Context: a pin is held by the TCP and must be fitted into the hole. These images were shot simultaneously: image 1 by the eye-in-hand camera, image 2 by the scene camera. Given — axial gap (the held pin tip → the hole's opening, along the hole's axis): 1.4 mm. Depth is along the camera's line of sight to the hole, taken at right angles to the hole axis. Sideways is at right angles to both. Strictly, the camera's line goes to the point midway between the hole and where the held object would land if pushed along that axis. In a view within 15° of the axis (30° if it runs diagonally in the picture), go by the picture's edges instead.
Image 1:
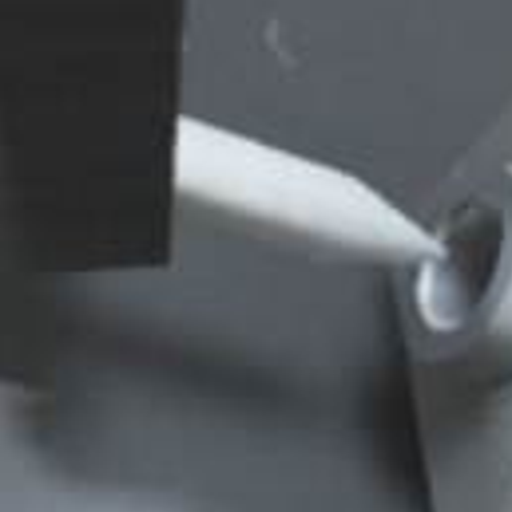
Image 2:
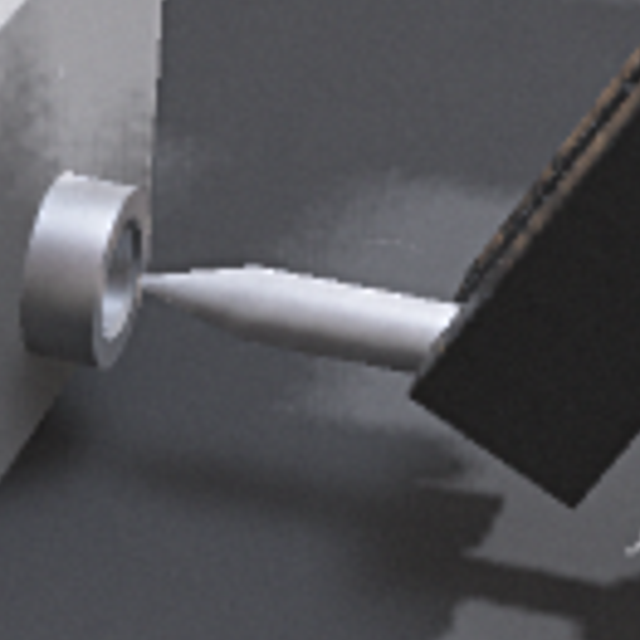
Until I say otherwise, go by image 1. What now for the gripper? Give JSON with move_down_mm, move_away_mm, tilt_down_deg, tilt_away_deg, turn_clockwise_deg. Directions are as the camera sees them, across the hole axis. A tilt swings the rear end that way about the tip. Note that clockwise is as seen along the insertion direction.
{"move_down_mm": 0.0, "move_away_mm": 0.0, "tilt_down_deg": 0, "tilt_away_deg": 0, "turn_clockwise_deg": 0}
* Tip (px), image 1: (442, 255)
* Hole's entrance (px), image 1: (460, 262)
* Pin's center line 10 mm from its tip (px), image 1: (311, 210)
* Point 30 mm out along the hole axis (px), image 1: (45, 118)
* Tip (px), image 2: (140, 282)
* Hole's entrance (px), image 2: (122, 278)
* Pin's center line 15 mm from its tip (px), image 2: (344, 322)
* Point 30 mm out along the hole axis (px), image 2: (534, 360)
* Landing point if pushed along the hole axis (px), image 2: (122, 278)
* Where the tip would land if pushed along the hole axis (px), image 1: (459, 262)
